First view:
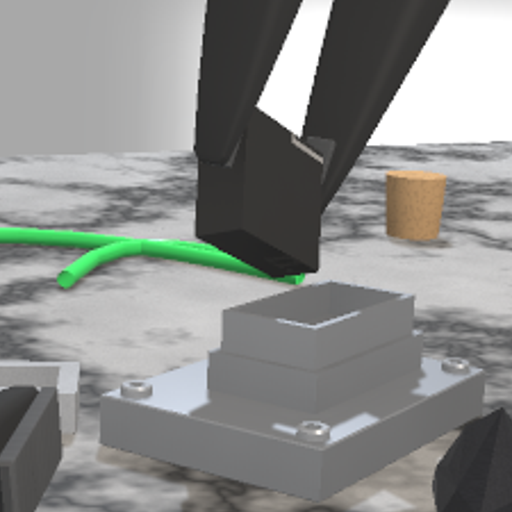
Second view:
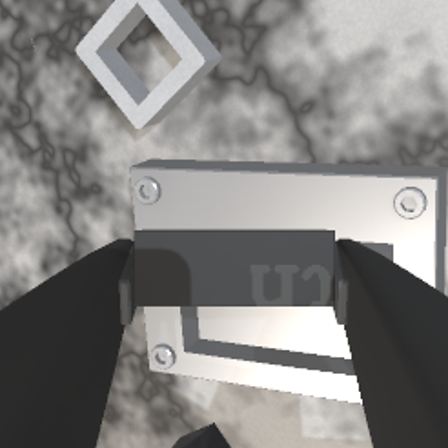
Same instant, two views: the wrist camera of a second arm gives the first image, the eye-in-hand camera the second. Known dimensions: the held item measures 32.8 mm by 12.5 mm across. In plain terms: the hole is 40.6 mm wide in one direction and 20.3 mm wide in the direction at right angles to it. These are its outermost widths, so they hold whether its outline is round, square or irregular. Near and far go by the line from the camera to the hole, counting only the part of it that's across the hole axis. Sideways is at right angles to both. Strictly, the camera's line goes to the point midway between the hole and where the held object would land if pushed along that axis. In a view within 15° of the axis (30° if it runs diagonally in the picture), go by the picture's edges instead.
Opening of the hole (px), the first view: x=322, y=302
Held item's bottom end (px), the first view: x=258, y=255
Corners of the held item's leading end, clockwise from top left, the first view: x=194, y=237, x=241, y=229, x=318, y=272, x=273, y=278
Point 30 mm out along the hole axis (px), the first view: x=329, y=167
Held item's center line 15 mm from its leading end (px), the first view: x=261, y=192
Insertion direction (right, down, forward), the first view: [-0.06, 0.95, 0.29]
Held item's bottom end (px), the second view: x=234, y=260
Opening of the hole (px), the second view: x=263, y=321
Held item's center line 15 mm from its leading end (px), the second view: x=234, y=264
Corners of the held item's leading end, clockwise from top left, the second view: x=152, y=229, x=316, y=229, x=315, y=291, x=152, y=291
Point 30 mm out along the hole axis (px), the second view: x=200, y=381
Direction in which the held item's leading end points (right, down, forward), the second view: [0.00, -0.03, 1.00]
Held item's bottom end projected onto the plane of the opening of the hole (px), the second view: x=251, y=248
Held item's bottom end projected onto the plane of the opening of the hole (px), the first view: x=257, y=291
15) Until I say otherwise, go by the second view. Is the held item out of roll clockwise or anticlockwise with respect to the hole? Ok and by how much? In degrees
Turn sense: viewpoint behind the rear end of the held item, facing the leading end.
0°
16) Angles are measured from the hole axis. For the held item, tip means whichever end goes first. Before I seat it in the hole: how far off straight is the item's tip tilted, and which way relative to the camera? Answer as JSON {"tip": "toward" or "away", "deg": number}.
{"tip": "away", "deg": 29}
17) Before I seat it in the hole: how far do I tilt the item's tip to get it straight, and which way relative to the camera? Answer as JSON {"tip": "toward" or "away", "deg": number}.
{"tip": "toward", "deg": 29}
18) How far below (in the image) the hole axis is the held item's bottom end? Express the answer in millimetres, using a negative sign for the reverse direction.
-13.5
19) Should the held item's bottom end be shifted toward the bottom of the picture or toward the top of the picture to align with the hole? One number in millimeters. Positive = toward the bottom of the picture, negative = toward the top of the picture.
13.5
